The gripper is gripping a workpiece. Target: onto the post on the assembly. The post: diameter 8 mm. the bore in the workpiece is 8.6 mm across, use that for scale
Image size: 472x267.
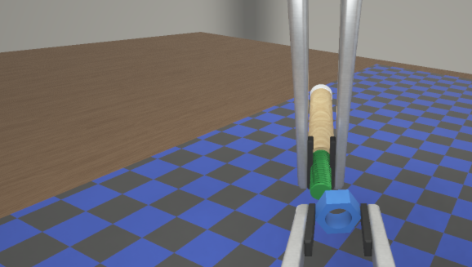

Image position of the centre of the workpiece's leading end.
(336, 204)

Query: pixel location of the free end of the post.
(320, 192)

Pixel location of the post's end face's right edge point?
(331, 192)

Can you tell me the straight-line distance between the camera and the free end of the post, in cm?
13.8 cm

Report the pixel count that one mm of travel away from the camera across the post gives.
2.2

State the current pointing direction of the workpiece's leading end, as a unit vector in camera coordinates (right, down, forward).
[-0.06, -0.54, 0.84]

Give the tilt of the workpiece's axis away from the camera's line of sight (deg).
42 deg

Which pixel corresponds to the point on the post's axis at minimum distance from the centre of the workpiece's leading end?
(320, 210)

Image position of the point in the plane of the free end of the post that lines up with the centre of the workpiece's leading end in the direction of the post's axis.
(336, 186)

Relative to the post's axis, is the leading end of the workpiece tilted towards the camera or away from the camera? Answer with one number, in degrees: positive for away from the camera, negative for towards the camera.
0

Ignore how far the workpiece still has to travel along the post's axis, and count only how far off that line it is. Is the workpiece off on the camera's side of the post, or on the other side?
the camera's side

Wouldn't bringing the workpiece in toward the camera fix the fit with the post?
No
